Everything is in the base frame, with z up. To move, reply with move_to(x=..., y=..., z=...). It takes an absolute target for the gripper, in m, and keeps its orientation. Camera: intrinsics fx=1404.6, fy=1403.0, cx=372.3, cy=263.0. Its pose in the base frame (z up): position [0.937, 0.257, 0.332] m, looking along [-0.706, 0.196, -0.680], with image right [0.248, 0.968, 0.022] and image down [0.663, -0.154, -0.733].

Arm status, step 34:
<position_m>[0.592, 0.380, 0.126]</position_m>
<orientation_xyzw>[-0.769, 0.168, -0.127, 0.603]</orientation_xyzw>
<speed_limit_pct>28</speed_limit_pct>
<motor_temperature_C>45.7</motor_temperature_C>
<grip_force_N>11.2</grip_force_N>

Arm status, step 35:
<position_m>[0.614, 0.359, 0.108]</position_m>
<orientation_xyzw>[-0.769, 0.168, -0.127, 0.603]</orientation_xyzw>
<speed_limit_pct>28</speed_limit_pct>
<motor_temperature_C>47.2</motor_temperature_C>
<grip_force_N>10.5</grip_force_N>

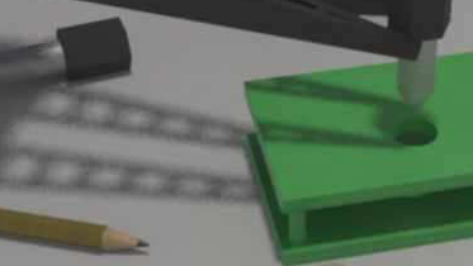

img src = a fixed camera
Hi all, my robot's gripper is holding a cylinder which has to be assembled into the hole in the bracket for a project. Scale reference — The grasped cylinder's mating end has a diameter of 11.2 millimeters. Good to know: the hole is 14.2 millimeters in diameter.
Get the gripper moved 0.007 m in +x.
move_to(x=0.621, y=0.359, z=0.108)
